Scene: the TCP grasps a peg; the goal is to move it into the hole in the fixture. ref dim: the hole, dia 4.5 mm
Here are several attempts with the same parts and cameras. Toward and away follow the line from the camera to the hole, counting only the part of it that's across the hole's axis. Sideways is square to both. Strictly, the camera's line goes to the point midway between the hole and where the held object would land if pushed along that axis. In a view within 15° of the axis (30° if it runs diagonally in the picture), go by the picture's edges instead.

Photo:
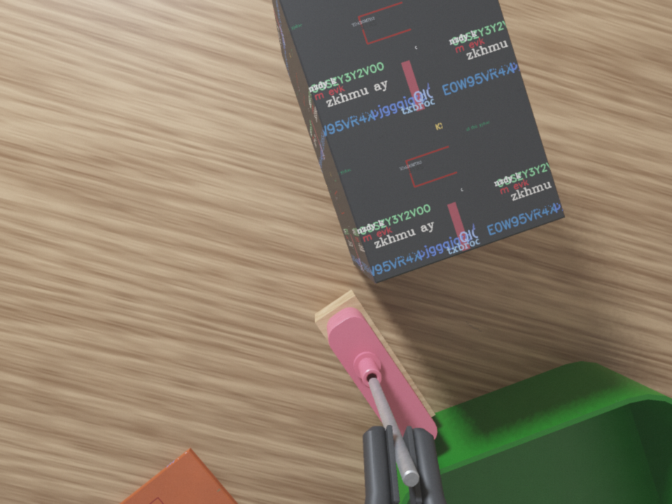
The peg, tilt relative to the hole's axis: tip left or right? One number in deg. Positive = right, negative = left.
0

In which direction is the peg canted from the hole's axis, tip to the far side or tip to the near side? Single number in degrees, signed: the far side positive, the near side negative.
0

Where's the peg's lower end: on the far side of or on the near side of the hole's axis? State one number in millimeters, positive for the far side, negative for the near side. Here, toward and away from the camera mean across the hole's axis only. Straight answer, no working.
0.0

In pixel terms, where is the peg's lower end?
(373, 382)

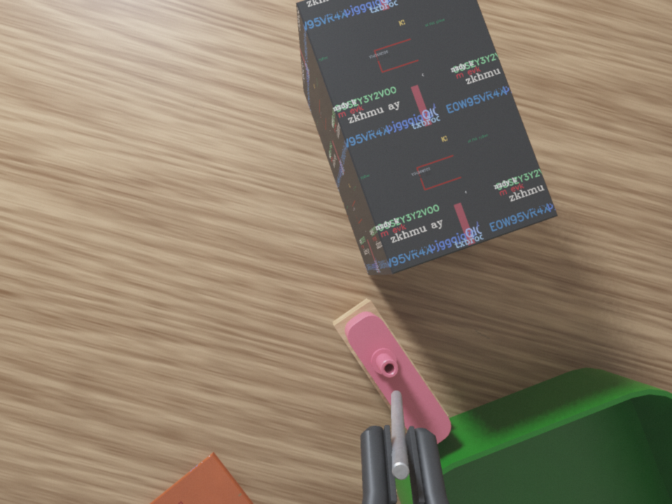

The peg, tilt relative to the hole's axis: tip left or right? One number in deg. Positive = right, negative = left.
9

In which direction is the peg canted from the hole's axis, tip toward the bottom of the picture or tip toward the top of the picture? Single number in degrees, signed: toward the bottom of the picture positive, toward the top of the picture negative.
0

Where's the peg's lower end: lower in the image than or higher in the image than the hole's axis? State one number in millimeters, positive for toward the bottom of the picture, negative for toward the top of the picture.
6.4

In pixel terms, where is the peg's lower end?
(396, 395)

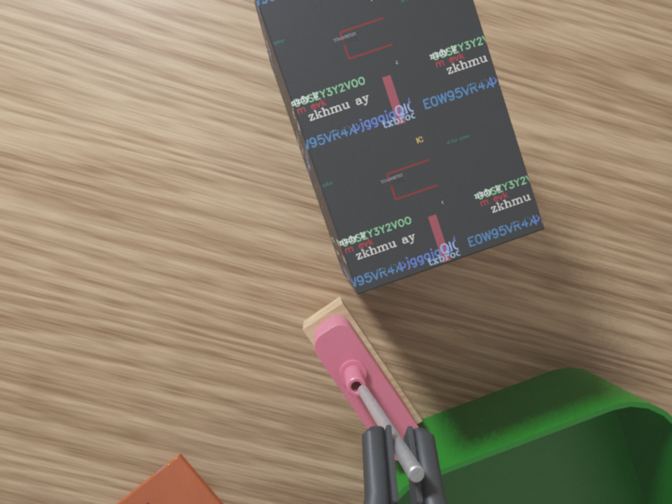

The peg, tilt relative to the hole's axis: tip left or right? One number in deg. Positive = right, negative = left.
-6

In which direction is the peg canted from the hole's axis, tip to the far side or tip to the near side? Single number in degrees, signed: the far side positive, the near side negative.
2

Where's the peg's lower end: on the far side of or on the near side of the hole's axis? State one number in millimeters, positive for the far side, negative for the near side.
-0.9

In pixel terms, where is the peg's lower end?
(362, 390)

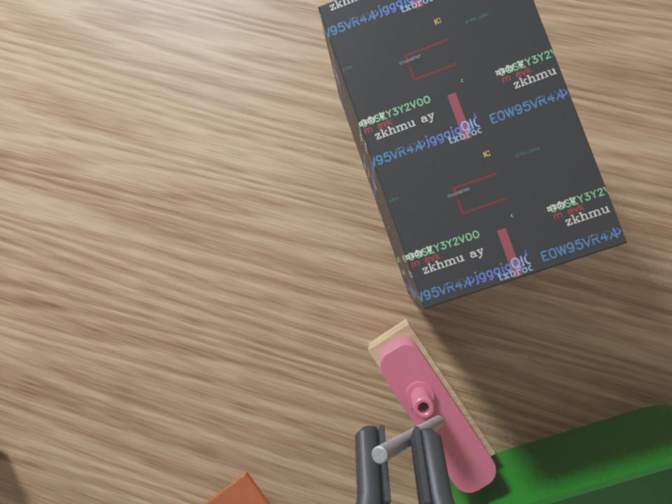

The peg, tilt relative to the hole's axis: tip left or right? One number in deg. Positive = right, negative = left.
15

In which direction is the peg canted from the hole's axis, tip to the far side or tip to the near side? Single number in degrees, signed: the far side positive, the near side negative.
18

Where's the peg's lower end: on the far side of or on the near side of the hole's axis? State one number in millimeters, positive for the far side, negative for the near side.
3.8

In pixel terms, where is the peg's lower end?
(439, 421)

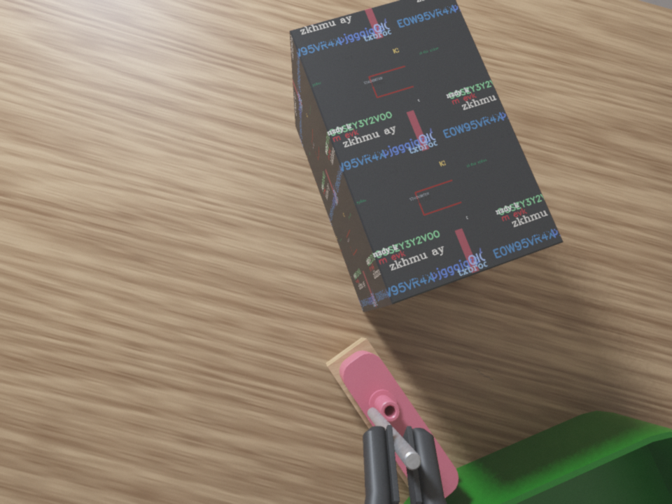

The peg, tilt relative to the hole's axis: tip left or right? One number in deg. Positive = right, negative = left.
0

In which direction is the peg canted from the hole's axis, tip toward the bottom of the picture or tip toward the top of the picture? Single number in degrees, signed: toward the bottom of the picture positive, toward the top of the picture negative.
1

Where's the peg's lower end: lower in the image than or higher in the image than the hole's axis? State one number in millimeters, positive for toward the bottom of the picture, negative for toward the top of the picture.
-0.2

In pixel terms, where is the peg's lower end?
(372, 412)

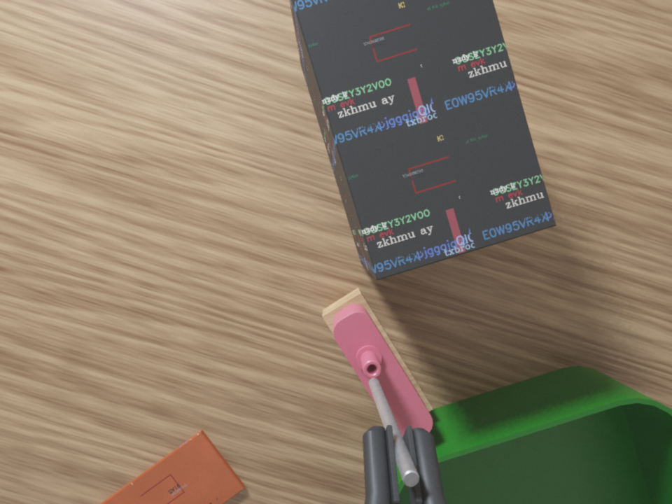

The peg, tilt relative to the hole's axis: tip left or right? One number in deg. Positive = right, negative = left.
-2

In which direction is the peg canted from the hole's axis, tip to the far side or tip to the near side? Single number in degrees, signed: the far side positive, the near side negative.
-1

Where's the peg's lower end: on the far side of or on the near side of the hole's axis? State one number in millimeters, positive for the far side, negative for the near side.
-0.9

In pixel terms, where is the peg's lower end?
(373, 382)

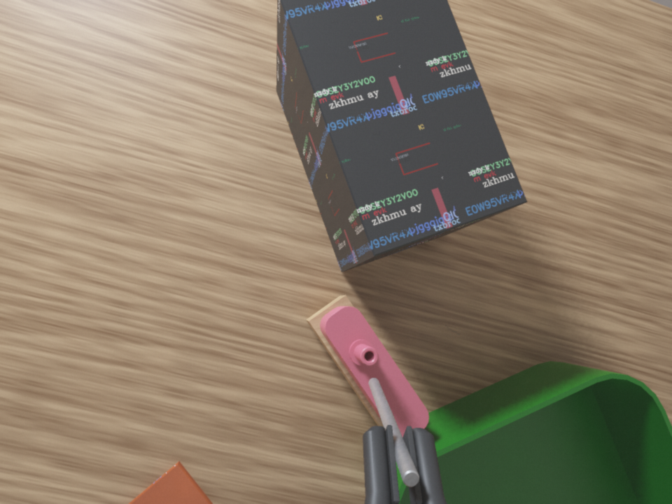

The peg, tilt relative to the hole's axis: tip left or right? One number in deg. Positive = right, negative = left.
5

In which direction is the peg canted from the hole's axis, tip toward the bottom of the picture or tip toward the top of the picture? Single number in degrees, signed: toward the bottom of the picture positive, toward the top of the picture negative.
-10

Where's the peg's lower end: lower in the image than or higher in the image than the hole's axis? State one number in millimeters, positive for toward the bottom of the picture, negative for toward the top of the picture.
8.4

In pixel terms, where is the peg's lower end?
(373, 382)

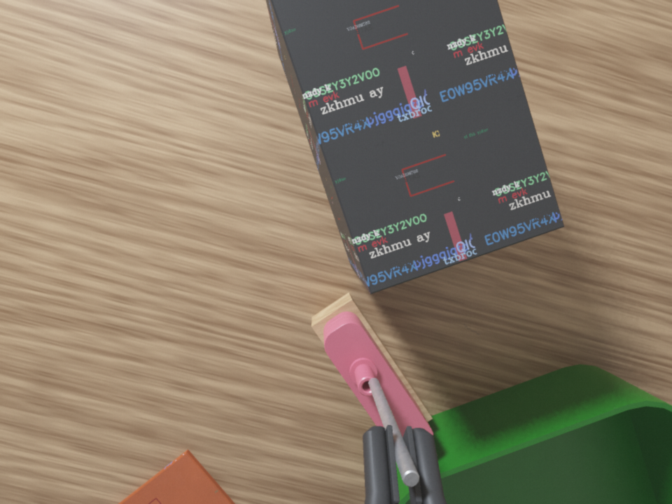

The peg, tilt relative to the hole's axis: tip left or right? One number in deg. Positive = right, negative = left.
-1

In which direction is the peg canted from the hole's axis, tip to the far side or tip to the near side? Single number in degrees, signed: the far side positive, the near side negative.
1

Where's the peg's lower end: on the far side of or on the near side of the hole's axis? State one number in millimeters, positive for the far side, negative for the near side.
-2.2

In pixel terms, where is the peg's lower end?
(373, 382)
